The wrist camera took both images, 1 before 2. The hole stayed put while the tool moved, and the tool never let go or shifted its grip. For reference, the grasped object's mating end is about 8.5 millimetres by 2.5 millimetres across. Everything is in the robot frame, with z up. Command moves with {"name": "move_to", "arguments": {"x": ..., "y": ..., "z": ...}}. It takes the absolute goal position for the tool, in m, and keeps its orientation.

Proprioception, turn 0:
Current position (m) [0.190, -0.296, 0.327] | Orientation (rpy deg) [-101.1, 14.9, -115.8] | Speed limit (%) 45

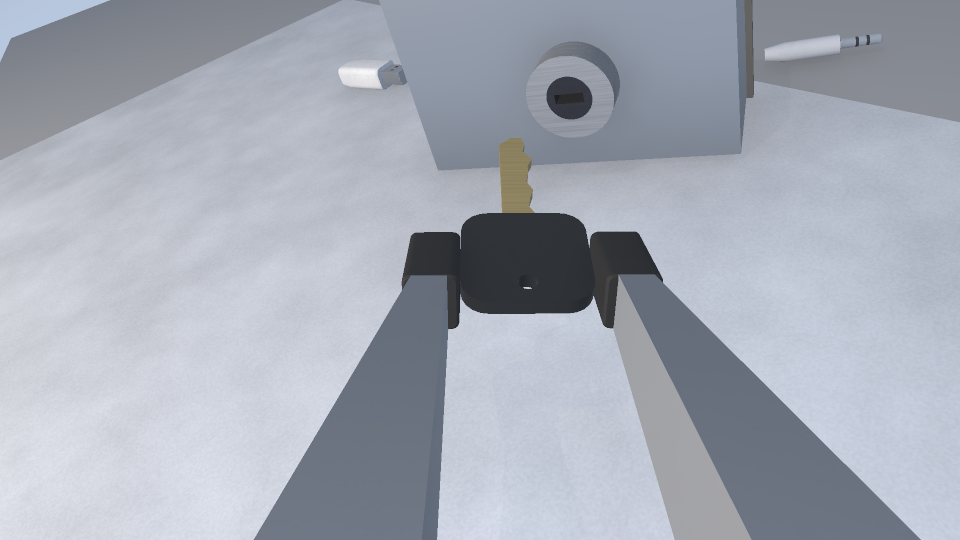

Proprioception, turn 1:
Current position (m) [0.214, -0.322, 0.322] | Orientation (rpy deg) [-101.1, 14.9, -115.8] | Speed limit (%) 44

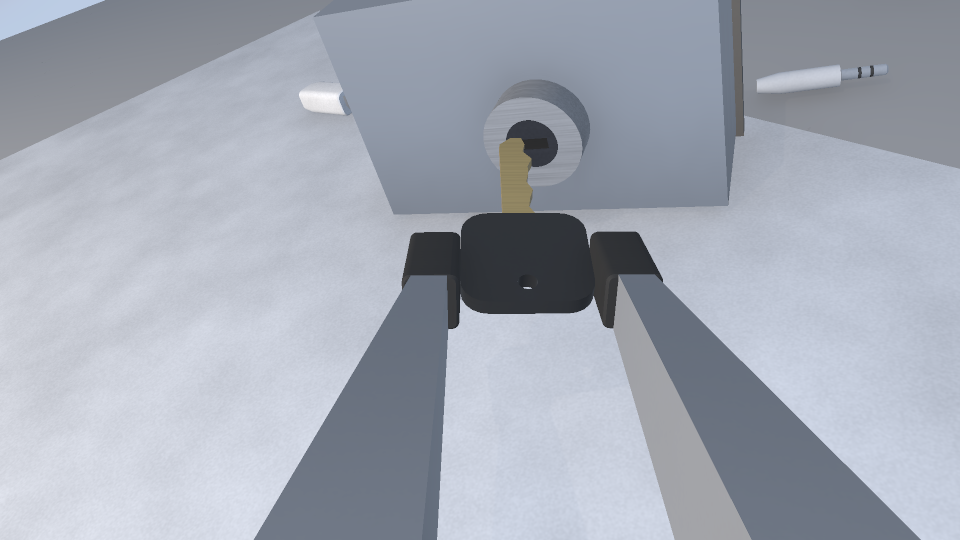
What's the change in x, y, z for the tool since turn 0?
[0.024, -0.026, -0.005]
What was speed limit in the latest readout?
44%
